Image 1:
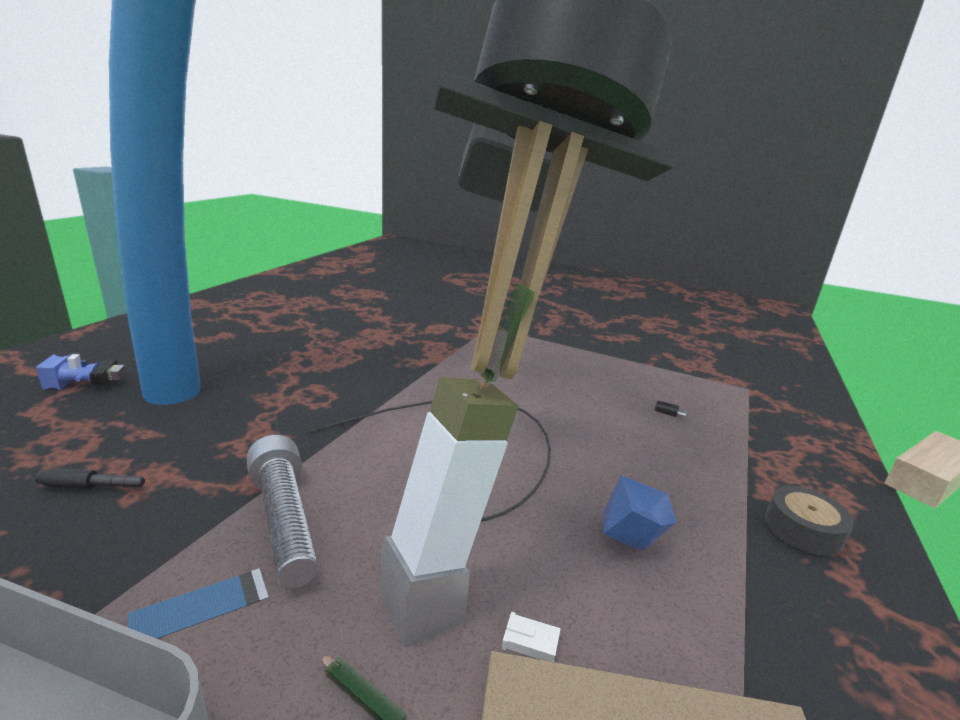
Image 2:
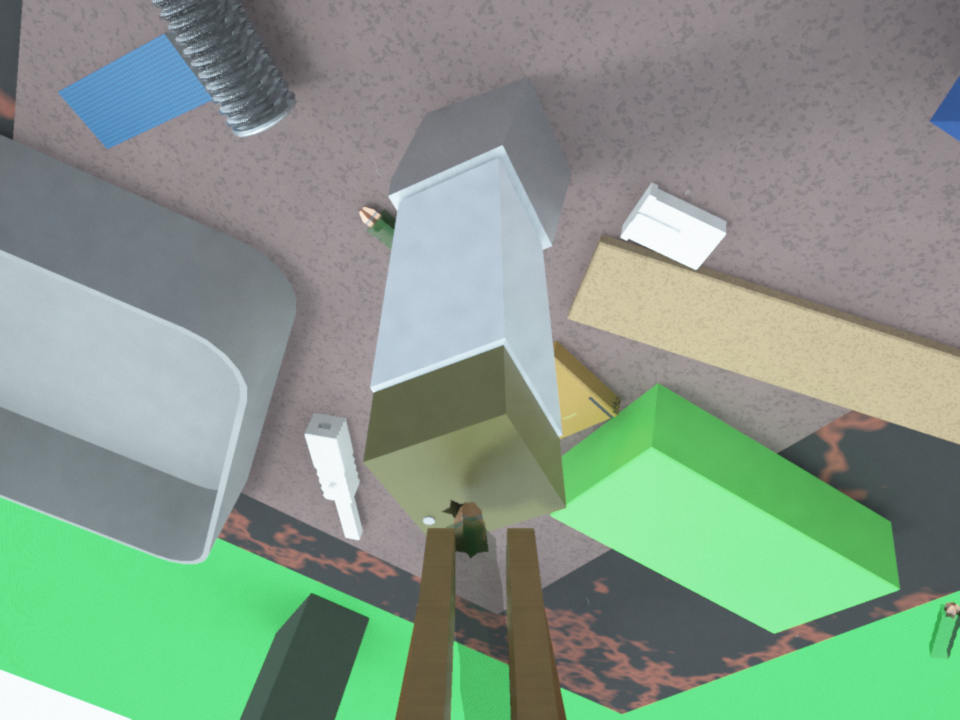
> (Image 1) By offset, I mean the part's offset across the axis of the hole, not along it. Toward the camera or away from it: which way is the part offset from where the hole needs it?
Away
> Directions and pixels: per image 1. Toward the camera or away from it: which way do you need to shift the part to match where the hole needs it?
Toward
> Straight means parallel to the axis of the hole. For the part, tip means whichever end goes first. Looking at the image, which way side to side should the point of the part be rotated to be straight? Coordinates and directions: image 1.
Right
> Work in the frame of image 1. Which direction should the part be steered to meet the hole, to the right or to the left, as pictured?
It should be steered to the left.
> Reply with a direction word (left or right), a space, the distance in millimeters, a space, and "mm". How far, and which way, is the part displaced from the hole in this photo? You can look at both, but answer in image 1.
right 0.8 mm
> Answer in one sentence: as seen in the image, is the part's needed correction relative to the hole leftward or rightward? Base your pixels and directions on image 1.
Its needed correction is leftward.
